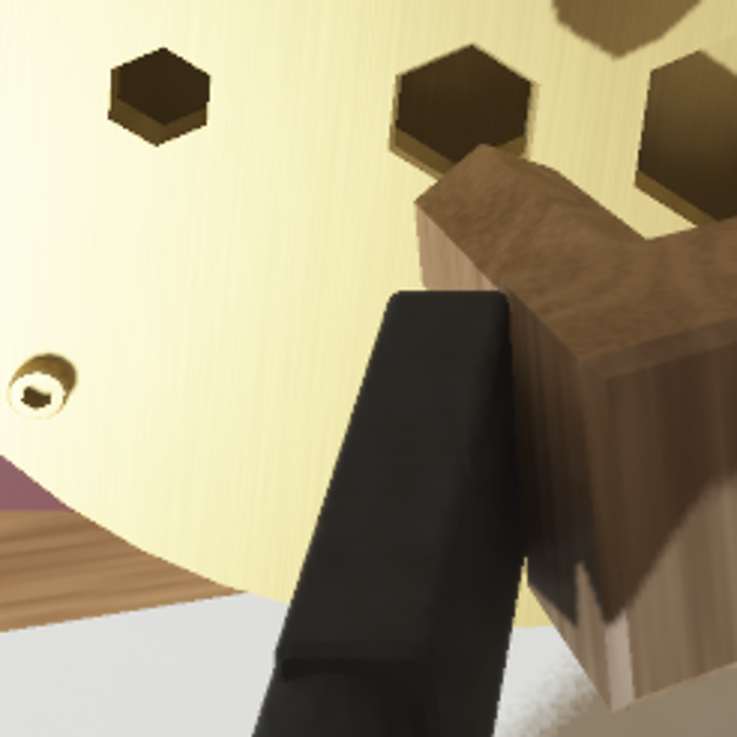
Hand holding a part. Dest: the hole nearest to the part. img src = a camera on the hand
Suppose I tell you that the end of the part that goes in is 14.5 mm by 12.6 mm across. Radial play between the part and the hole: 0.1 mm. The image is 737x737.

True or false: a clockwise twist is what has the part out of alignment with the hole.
False
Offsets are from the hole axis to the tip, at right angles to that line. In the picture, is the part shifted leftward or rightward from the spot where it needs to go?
It's shifted rightward.
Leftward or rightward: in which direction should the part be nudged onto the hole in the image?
Leftward
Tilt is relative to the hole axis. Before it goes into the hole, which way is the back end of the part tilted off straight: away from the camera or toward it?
The back end is tilted 13° toward the camera.
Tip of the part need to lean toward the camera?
Yes
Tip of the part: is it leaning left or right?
Left.
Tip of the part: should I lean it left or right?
Right.
